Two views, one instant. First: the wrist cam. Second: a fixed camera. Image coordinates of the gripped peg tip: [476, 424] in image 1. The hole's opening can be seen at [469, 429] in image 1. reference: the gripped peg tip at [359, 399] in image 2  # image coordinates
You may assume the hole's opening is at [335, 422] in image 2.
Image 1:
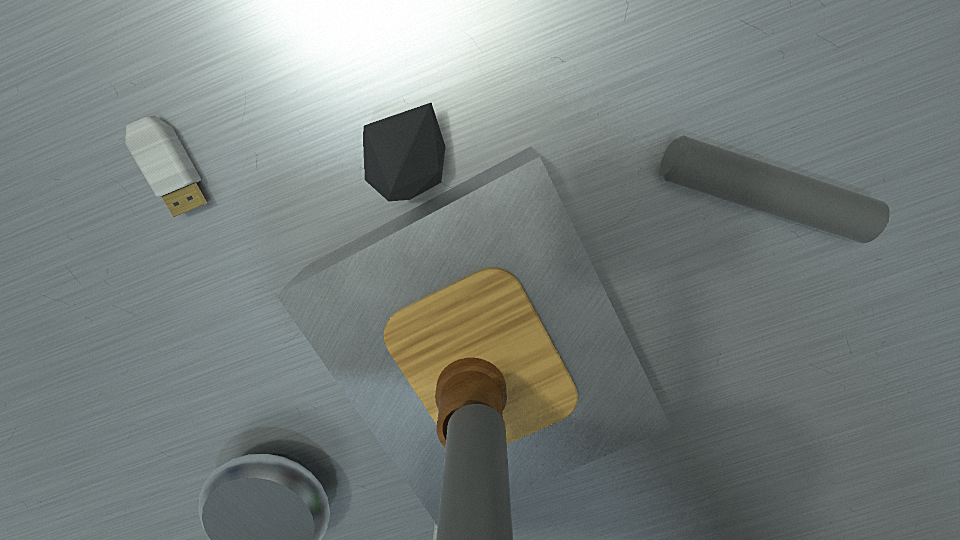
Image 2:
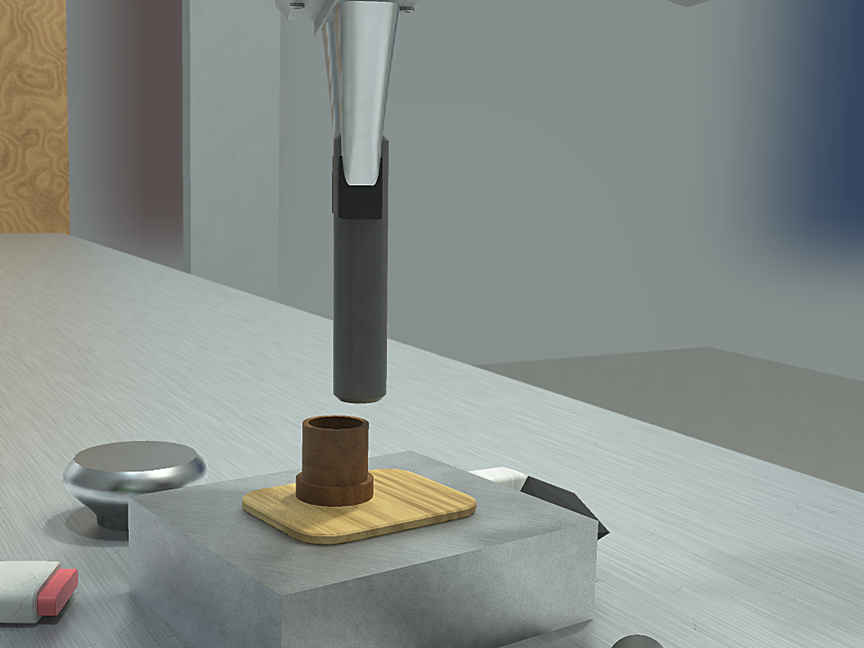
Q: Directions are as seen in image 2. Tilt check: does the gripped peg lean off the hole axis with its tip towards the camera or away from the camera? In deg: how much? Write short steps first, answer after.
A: If it were straight, the gripped peg would be seen about 78° from end-on
It's seen about 78° from end-on
Its back end leans 78 - 78 = 0°
Final answer: 0°
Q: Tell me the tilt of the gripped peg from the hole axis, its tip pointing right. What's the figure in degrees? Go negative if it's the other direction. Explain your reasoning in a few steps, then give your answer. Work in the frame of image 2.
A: Tip at [359, 399]
50 mm back along its center line: [360, 250]
If it were straight, that would be at [362, 250]
The difference has a component of 2.0 px left
At about 3.05 px/mm, that's 2.0 / 3.05 = 0.7 mm
Its back end leans asin(0.7 / 50) = 1° that way, so its tip points right
Final answer: 1
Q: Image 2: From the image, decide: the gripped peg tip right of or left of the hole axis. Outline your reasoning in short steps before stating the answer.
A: Tip at [359, 399], hole at [335, 422]
Gap along the axis ≈ 8.5 mm
Pushed straight in, it lands at [359, 424]
Its miss has a component of 23.6 px right
Scale that way ≈ 2.98 px/mm
Offset = 23.6 / 2.98 = 7.9 mm
Final answer: Right
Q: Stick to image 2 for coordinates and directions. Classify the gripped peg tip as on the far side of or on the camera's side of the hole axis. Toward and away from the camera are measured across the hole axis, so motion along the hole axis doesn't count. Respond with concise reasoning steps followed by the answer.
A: Image 2: tip at [359, 399], hole at [335, 422]
Image 1: tip at [476, 424], hole at [469, 429]
Let g be the gap along the axis, d the offset away from image 2's camera, and s the offset to the right in image 2
s ≈ 7.9 mm
In image 2 it looks 7.9 mm out along the axis: 0.97 g + 0.23 d = 7.9
In image 1 it looks 2.0 mm across the axis (right is positive): -1.0 d + 0.05 s = 2.0
Solving: g = 8.5 mm, d = -1.6 mm
Final answer: Camera's side
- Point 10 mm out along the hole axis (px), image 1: [469, 448]
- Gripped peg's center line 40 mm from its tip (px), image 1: [474, 527]
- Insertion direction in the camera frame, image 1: [0.00, -0.32, 0.95]
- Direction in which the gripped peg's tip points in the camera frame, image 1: [0.00, -0.33, 0.94]
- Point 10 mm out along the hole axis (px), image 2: [336, 393]
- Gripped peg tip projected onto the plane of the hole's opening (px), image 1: [476, 409]
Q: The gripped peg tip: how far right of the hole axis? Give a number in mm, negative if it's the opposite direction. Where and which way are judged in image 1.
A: 2.1
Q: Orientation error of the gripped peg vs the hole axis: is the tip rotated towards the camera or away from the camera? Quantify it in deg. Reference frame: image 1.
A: Towards, 1°
